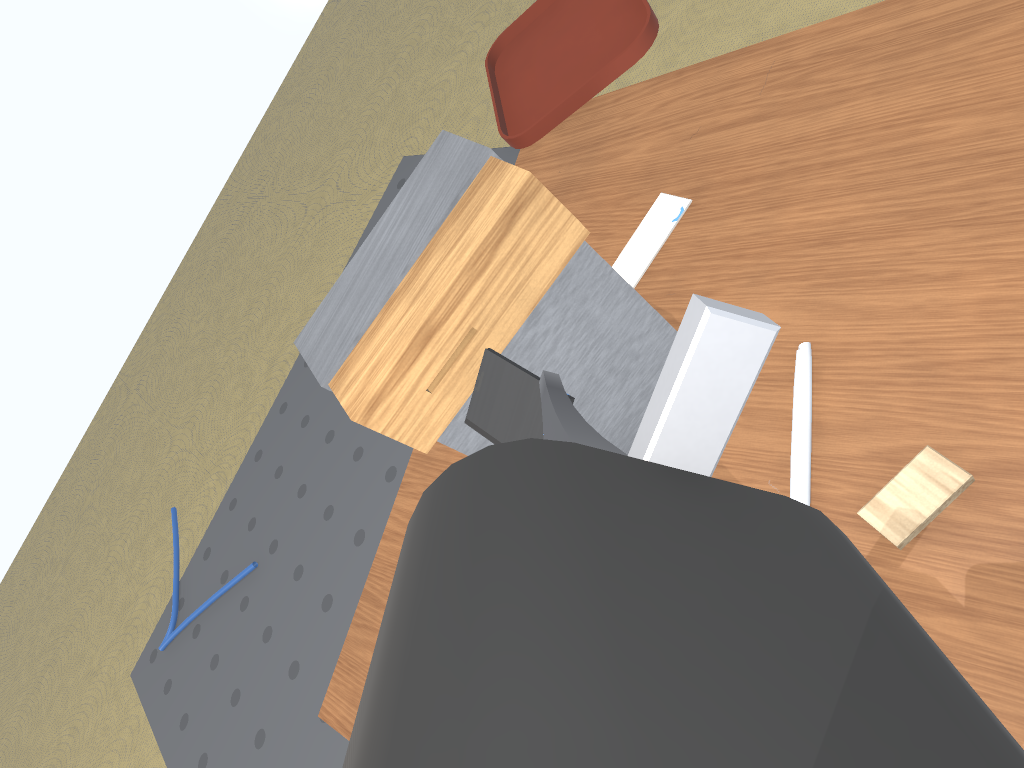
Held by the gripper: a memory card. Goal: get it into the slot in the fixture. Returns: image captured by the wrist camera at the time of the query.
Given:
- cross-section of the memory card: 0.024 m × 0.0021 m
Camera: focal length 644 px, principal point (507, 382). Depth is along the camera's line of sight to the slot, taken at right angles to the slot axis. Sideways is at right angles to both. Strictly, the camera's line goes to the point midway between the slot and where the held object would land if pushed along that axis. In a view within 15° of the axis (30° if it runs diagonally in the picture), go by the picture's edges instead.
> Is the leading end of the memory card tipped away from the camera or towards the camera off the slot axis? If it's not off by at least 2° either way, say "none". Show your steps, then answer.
If it were straight, the memory card would be seen about 41° from end-on
It's seen about 53° from end-on
Its rear end leans 53 - 41 = 12° away from the camera, so its leading end points towards the camera
Answer: towards

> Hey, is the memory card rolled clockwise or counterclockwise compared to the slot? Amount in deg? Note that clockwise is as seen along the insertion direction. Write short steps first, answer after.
Across its leading end, its midline runs from (466, 422) to (487, 347)
Matched to the slot, that would run from (455, 421) to (498, 350)
So it's rolled about 25° counterclockwise
Answer: counterclockwise, 25°

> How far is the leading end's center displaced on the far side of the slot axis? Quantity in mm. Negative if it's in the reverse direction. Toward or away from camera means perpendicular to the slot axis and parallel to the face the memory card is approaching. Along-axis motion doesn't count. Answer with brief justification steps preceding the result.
Leading end at (476, 385), slot at (451, 360)
Gap along the axis ≈ 18.0 mm
Pushed straight in, it lands at (449, 359)
Its miss has a component of 2.5 px towards the camera
Scale that way ≈ 2.57 px/mm
Offset = 2.5 / 2.57 = 1.0 mm
Answer: -1.0
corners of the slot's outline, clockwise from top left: (472, 327), (477, 330), (431, 393), (425, 390)
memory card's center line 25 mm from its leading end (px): (539, 426)
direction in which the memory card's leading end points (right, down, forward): [-0.70, -0.44, 0.57]
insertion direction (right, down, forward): [-0.50, -0.45, 0.74]
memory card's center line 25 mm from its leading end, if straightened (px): (521, 429)
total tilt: 15°
